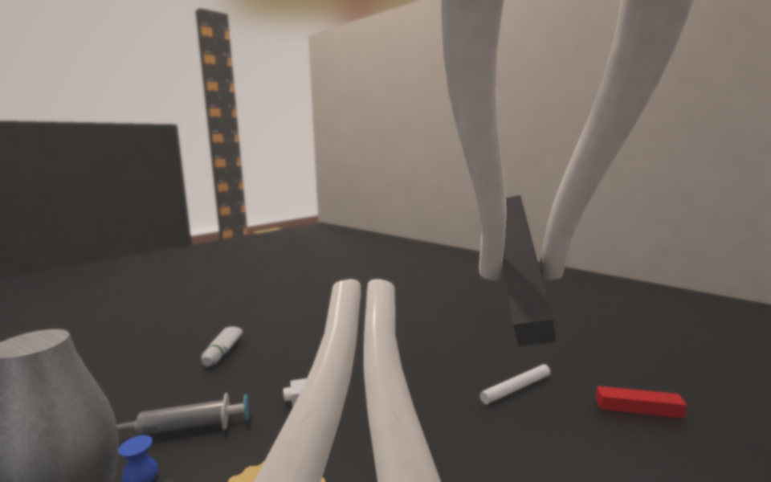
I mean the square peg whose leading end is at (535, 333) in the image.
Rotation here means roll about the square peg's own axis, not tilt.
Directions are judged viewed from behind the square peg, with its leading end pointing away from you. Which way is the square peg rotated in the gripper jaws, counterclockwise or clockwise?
Clockwise

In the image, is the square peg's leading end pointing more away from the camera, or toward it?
Toward

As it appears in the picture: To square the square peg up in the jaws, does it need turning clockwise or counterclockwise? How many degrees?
13 degrees clockwise
